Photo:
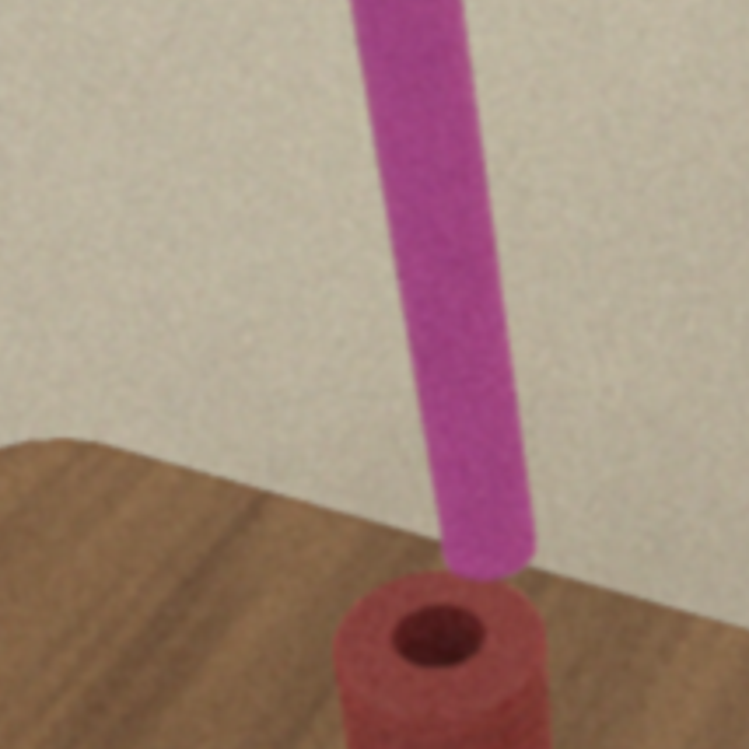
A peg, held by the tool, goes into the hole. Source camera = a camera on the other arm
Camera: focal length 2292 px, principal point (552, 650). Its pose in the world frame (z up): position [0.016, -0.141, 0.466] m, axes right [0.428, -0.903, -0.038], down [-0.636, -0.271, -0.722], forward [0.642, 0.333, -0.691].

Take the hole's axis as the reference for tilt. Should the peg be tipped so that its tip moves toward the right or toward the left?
Its tip should move toward the left.
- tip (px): (490, 549)
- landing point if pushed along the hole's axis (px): (498, 650)
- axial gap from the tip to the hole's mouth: 6.7 mm

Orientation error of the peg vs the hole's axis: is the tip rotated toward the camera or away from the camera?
toward
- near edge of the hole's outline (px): (441, 668)

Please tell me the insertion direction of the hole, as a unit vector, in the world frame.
[0.00, 0.00, -1.00]

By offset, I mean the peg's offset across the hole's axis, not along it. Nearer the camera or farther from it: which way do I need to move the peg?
Farther from it.
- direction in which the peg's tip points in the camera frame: [0.10, 0.75, 0.65]
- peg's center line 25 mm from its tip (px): (416, 64)

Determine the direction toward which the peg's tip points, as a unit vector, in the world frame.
[-0.02, -0.08, -1.00]
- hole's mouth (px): (438, 635)

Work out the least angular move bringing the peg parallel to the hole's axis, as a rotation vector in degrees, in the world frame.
[5, -1, 0]
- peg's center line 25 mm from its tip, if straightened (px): (455, 77)

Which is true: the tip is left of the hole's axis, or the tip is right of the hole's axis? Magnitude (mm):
right, 2.9 mm

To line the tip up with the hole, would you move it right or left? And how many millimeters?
left, 2.9 mm
